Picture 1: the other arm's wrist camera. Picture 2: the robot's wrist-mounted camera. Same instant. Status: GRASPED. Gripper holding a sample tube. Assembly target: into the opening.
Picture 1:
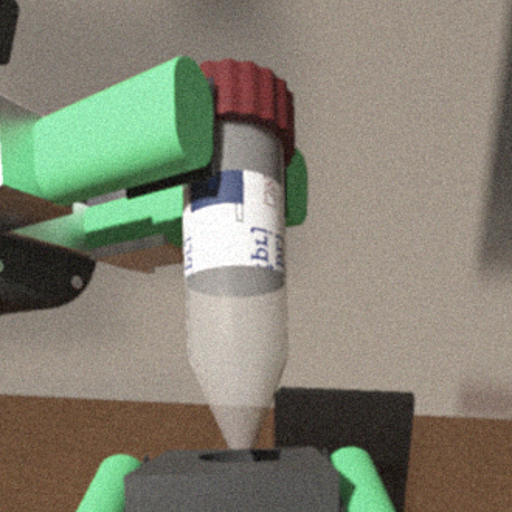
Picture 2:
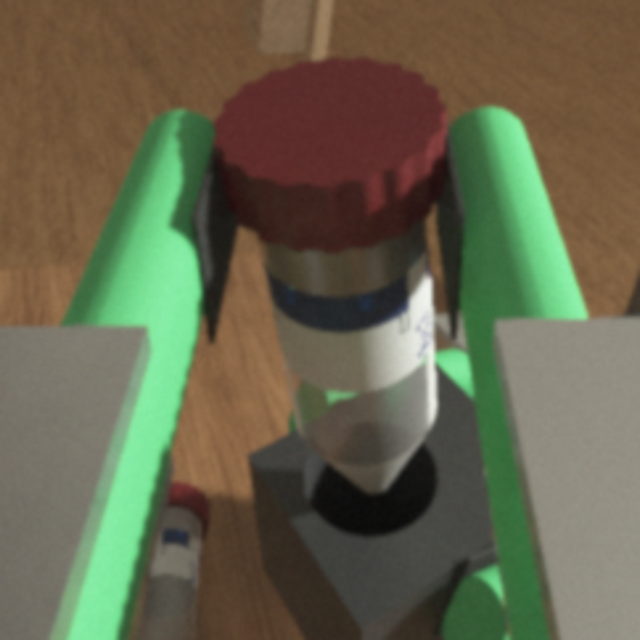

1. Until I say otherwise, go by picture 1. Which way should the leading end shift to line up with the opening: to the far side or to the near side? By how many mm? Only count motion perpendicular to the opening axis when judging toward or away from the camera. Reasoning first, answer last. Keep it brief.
Picture 1: leading end at (242, 448), opening at (249, 455)
Picture 2: leading end at (374, 478), opening at (371, 475)
Let g be the gap along the axis, d the offset away from picture 1's camera, and s the offset to the right in picture 1
s ≈ -2.2 mm
In picture 1 it looks 2.1 mm out along the axis: 0.99 g + 0.12 d = 2.1
In picture 2 it looks 0.7 mm across the axis (right is positive): -0.82 d - 0.58 s = 0.7
Solving: g = 2.0 mm, d = 0.7 mm
So: 0.7 mm to the near side
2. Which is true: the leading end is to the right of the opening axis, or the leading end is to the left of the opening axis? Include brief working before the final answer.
Leading end at (242, 448), opening at (249, 455)
Gap along the axis ≈ 2.1 mm
Pushed straight in, it lands at (242, 455)
Its miss has a component of 7.5 px left
Scale that way ≈ 3.43 px/mm
Offset = 7.5 / 3.43 = 2.2 mm
So: Left
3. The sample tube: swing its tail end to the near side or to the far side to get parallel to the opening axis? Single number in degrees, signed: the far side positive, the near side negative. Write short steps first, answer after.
If it were straight, the sample tube would be seen about 84° from end-on
It's seen about 89° from end-on
Its tail end leans 89 - 84 = 5° to the far side, so its leading end points to the near side
So: -5
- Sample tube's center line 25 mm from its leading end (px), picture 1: (239, 362)
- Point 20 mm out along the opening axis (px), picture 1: (248, 386)
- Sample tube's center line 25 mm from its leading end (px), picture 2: (365, 406)
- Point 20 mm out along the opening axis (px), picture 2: (370, 415)
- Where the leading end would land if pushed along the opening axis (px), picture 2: (374, 484)
